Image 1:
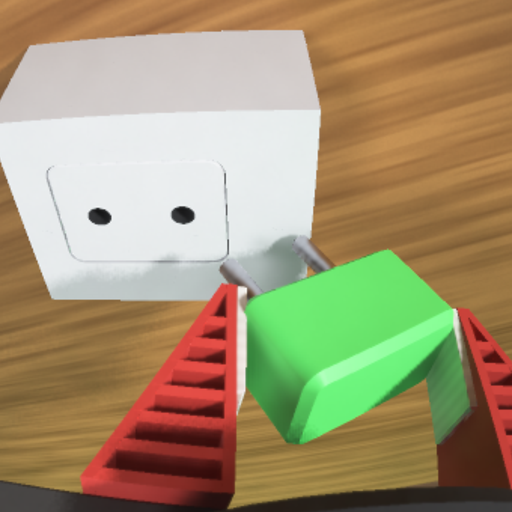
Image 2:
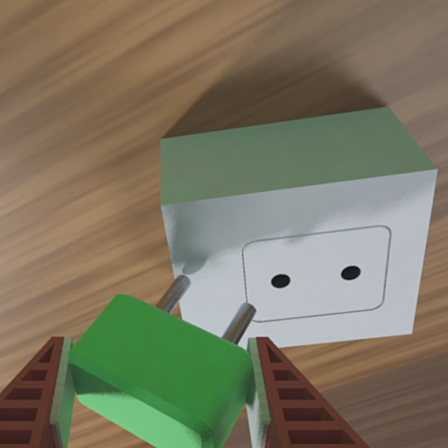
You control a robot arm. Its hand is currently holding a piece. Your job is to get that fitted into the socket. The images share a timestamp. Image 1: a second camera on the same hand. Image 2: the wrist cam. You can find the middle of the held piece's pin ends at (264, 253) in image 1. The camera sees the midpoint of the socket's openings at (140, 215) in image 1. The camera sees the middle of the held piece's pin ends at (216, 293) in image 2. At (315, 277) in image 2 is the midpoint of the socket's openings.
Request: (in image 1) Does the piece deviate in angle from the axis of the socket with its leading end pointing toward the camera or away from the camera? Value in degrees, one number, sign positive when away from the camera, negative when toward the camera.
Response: 6
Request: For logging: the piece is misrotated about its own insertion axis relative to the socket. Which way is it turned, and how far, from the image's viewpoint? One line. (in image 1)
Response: clockwise 9 degrees
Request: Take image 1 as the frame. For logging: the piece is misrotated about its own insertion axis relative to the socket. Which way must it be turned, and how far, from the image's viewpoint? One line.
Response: counterclockwise 9 degrees
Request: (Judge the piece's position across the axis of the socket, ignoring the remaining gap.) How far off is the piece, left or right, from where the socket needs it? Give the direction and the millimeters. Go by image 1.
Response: 27.7 mm right
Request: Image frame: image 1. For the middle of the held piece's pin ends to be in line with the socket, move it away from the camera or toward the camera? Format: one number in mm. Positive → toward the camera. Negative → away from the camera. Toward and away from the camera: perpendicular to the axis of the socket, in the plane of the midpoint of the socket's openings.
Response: 2.0
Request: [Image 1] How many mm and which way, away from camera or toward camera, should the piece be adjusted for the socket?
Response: 2.0 mm toward the camera.
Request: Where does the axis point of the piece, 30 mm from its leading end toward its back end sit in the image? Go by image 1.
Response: (348, 347)
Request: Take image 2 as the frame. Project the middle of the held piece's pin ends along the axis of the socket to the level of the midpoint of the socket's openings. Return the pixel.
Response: (214, 275)
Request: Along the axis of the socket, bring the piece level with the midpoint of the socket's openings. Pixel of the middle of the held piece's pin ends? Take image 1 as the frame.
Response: (263, 230)
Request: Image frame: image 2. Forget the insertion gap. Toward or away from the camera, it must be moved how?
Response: Away from the camera
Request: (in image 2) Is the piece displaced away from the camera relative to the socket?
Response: No
